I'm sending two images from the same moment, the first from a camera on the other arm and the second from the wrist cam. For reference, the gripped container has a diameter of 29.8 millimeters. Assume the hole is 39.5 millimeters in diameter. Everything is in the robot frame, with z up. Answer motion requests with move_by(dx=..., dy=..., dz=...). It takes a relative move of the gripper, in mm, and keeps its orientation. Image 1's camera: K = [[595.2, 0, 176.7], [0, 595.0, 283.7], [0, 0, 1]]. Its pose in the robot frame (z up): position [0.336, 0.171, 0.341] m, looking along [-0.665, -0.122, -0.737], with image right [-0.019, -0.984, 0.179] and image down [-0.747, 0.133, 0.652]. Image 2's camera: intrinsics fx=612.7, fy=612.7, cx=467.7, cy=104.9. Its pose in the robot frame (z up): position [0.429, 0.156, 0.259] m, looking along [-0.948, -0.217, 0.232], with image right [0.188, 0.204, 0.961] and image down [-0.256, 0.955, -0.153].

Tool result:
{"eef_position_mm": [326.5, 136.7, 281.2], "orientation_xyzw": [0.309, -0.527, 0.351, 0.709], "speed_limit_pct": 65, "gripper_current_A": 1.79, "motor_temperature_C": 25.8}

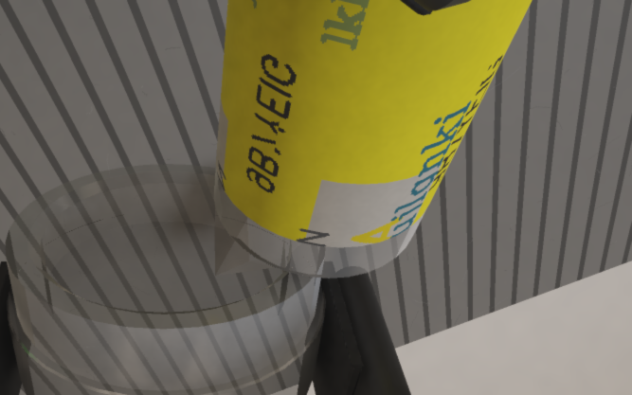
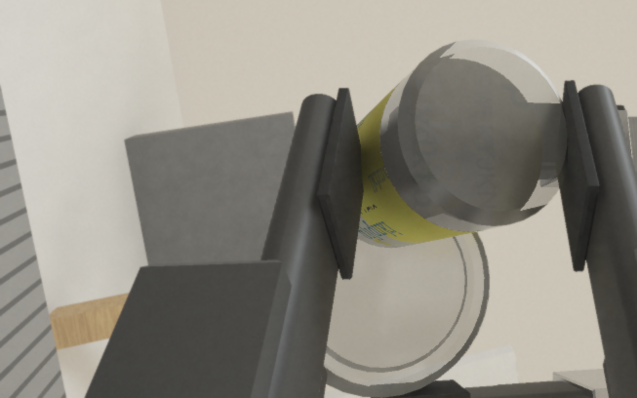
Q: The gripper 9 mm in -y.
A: move_by(dx=0.0, dy=-9.0, dz=0.0)
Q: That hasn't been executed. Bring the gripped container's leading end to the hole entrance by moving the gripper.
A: move_by(dx=-4.5, dy=21.5, dz=-4.9)
